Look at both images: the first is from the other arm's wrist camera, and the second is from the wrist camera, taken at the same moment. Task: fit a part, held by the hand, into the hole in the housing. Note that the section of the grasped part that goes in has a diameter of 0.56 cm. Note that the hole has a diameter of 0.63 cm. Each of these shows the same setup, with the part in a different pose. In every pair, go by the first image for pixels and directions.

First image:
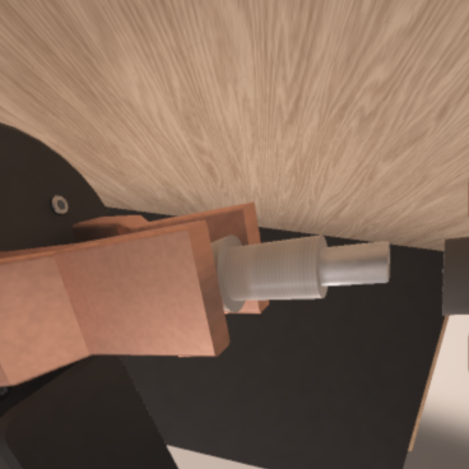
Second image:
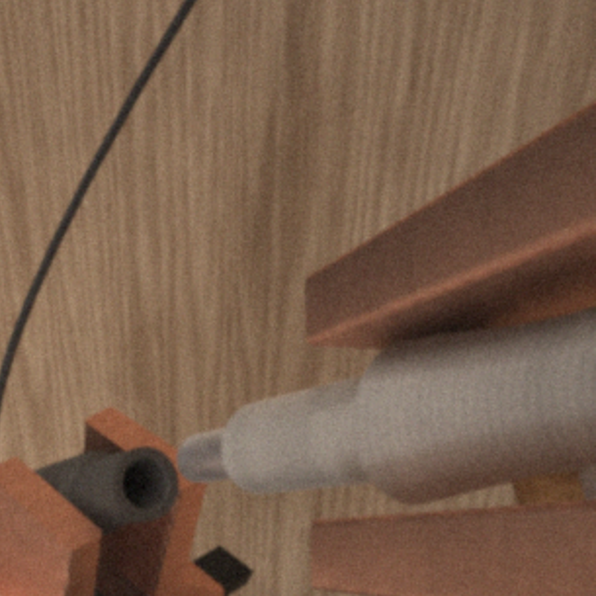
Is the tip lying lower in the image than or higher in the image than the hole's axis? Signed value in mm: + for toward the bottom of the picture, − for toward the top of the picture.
-3
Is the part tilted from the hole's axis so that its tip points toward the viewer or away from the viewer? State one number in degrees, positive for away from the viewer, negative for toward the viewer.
+2.7
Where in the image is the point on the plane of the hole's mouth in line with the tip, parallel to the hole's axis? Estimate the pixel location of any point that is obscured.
(443, 257)

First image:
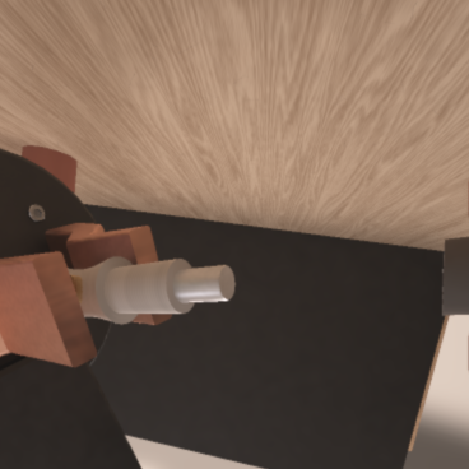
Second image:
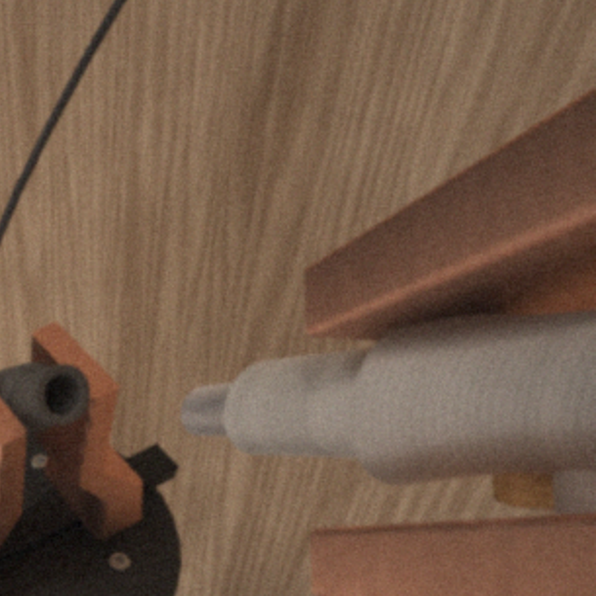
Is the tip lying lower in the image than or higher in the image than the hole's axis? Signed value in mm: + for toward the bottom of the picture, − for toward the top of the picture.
-1
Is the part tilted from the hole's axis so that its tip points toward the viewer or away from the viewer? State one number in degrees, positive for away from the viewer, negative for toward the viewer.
0.0
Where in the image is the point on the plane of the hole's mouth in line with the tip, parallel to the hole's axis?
(444, 267)
